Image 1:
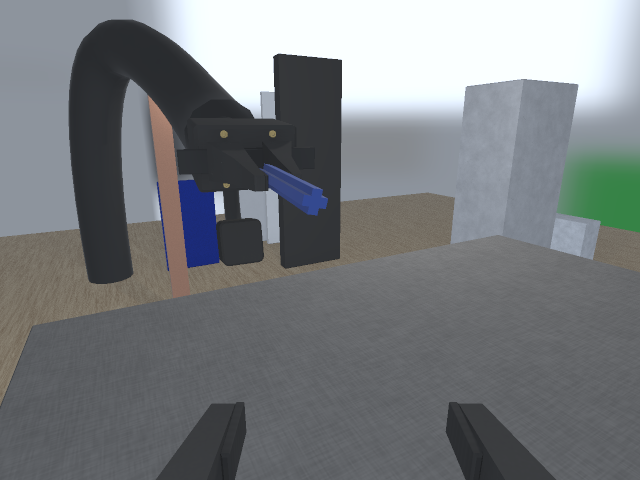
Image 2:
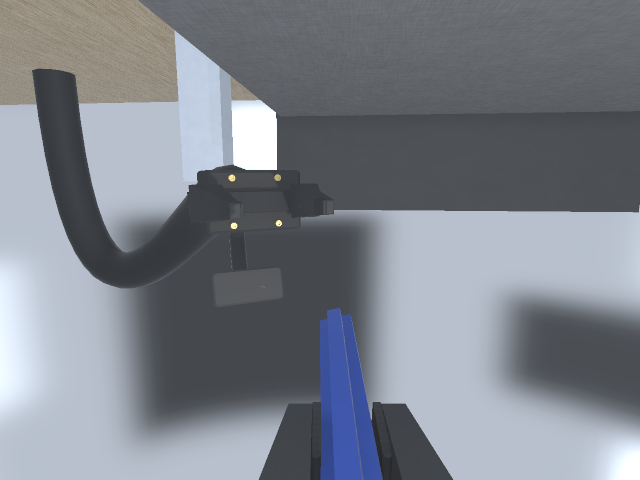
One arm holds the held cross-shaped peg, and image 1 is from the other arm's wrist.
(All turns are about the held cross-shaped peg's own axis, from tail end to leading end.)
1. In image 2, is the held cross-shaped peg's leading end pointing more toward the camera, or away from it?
Away

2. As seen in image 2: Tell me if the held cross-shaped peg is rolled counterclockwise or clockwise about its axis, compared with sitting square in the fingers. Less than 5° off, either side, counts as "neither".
Counterclockwise

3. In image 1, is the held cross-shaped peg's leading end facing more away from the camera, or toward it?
Toward
